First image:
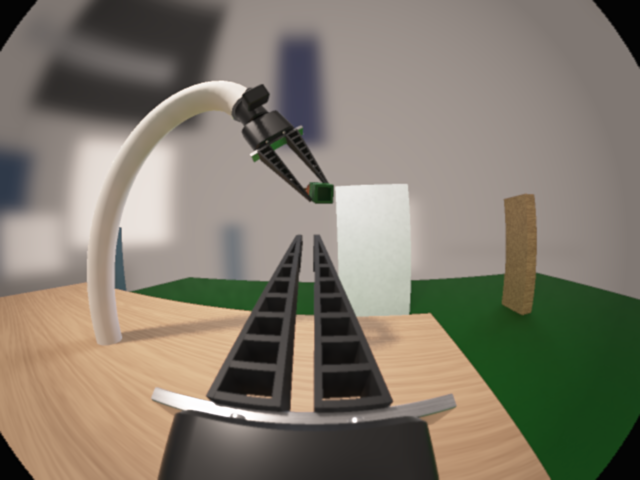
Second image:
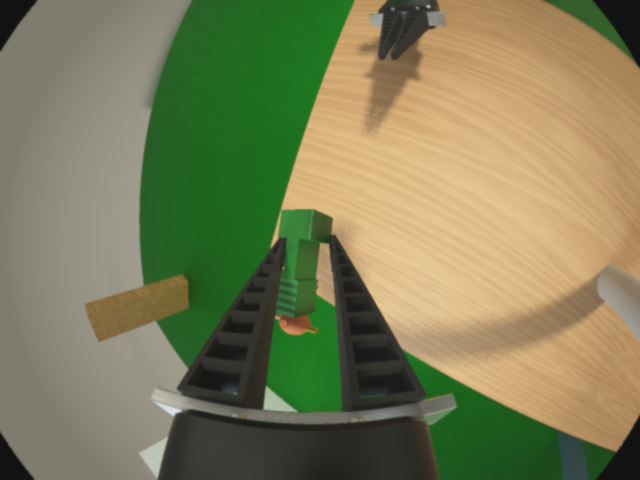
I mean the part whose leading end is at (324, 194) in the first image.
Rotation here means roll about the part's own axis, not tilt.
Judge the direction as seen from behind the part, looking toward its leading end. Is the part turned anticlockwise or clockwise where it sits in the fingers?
Anticlockwise
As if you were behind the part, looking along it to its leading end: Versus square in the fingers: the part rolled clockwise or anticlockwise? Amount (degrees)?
Anticlockwise, 32 degrees
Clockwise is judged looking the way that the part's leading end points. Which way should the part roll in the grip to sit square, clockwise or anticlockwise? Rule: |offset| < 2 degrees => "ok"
Clockwise
